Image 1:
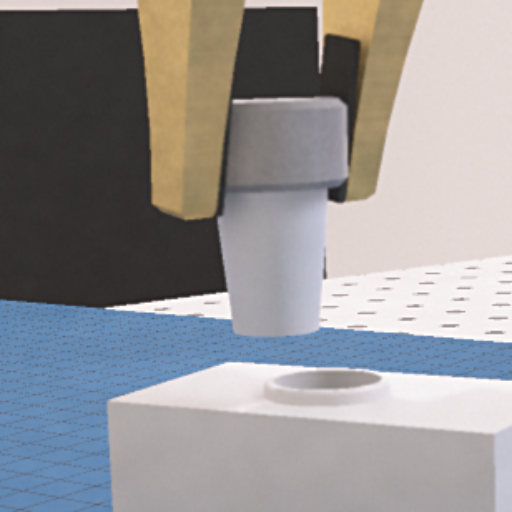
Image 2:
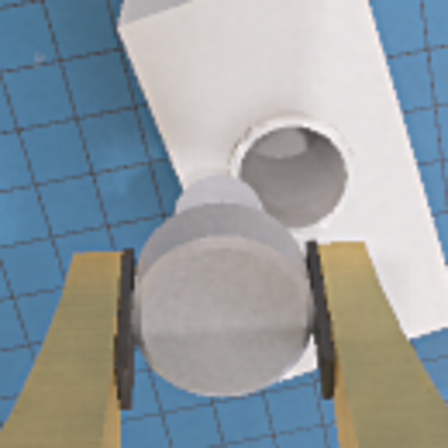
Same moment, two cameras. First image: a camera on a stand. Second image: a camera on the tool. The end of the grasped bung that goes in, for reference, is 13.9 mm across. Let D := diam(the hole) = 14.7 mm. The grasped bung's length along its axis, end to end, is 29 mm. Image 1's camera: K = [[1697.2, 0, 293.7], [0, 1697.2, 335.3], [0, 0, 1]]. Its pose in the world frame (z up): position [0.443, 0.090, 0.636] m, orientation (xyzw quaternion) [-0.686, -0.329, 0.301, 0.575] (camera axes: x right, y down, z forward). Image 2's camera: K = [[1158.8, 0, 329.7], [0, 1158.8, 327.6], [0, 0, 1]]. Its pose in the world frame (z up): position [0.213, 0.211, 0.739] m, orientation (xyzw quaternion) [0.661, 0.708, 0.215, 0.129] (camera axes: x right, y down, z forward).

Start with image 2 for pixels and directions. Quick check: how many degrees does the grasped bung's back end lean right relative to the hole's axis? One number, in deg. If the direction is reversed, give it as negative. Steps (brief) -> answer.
Tip at (219, 215)
20 mm back along its center line: (222, 285)
If it were straight, that would be at (222, 284)
The difference has a component of 0.1 px right
At about 8.95 px/mm, that's 0.1 / 8.95 = 0.0 mm
Its back end leans asin(0.0 / 20) = 0° that way
Final answer: 0
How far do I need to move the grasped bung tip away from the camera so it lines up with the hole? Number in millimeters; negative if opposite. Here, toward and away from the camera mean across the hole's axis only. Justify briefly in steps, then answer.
Image 2: tip at (219, 215), hole at (292, 178)
Image 1: tip at (276, 329), hole at (327, 379)
Let g be the gap along the axis, d the offset away from image 2's camera, and s the offset to the right in image 2
s ≈ -10.1 mm
In image 2 it looks 2.7 mm out along the axis: 0.37 g + 0.93 d + 0.08 s = 2.7
In image 1 it looks 6.6 mm out along the axis: 0.98 g - 0.12 d + 0.14 s = 6.6
Solving: g = 8.2 mm, d = 0.5 mm
Final answer: -0.5
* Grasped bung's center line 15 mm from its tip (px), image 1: (272, 212)
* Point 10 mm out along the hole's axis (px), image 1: (325, 305)
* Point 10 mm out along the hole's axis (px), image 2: (298, 207)
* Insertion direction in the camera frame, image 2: [-0.10, -0.47, 0.87]
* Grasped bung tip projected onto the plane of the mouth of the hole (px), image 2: (218, 191)
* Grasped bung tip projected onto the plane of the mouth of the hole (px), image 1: (278, 392)
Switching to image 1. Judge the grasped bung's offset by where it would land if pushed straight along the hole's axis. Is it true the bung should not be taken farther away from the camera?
No
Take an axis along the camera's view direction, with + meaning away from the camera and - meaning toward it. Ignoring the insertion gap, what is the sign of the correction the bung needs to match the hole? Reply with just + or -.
+
